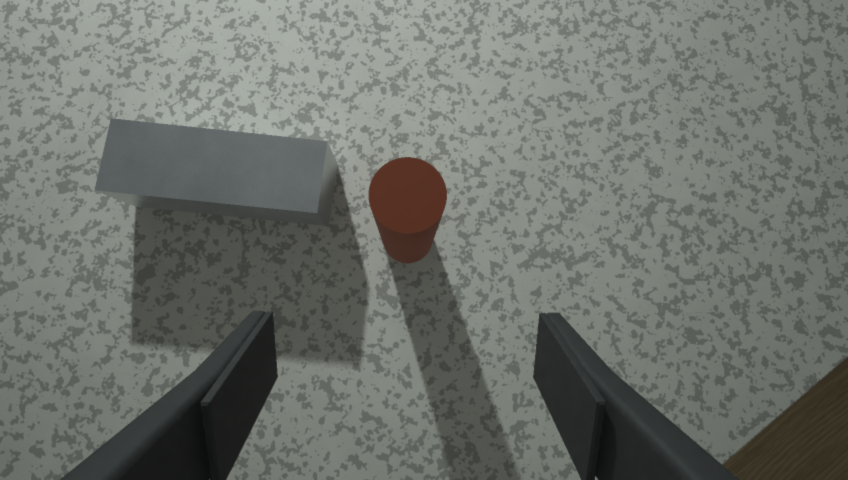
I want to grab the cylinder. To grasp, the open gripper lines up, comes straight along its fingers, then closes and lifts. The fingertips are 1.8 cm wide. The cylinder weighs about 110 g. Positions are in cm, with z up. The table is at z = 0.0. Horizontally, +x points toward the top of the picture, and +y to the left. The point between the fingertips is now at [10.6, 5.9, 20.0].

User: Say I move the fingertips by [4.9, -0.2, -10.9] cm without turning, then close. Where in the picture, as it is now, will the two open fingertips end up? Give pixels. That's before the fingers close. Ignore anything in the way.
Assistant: [346, 231] and [474, 232]

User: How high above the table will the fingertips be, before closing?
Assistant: 9.1 cm

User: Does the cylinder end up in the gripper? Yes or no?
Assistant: Yes

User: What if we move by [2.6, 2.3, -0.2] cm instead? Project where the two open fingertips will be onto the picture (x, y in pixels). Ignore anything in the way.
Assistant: [193, 243] and [441, 245]

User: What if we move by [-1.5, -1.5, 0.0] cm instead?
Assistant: [332, 405] and [595, 405]
